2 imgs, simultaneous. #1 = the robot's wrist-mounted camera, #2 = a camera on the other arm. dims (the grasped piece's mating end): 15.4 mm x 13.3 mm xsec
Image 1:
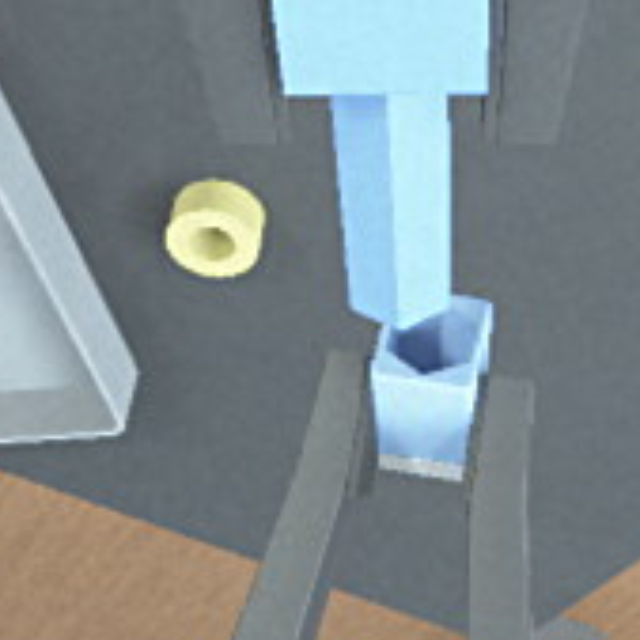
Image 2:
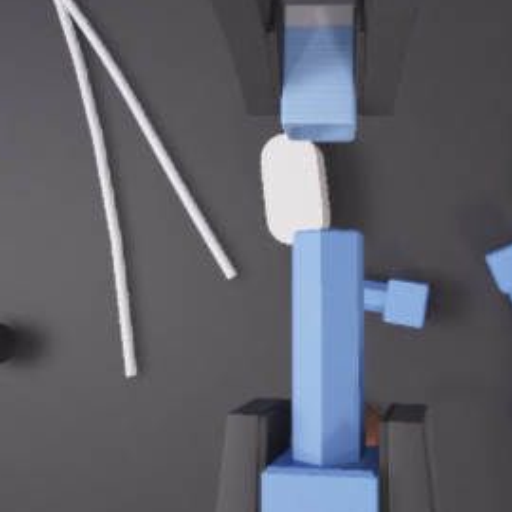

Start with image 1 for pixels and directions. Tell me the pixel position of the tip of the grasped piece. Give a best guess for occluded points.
(400,289)
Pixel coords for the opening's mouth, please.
(432,336)
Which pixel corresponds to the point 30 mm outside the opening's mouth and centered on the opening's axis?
(431,205)
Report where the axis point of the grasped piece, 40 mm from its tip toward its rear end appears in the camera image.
(389,69)
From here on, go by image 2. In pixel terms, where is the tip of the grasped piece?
(328,231)
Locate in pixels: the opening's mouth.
(319,132)
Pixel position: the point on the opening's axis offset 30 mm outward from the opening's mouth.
(319,262)
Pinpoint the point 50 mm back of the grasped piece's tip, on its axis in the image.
(330,481)
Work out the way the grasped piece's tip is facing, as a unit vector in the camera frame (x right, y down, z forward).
[-0.01, -0.99, 0.14]
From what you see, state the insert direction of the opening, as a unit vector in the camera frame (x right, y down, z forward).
[0.00, -0.99, 0.13]
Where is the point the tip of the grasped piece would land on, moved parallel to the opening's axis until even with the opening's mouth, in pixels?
(329,121)
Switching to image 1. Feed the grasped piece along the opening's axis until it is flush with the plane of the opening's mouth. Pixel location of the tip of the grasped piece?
(403,388)
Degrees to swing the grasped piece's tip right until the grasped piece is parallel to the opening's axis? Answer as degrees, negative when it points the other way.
-1
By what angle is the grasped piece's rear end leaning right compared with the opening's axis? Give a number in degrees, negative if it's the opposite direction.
-1
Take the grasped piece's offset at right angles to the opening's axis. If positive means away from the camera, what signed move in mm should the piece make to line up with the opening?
+10.1 mm
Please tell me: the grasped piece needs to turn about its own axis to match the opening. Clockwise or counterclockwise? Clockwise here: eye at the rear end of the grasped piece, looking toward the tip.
Clockwise
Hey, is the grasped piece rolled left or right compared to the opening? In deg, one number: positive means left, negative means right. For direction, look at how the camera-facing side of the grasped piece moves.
-11
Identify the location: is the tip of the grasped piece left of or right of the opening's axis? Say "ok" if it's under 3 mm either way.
Left
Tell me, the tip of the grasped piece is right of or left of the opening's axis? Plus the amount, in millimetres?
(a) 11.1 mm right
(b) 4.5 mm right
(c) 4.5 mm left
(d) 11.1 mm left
c
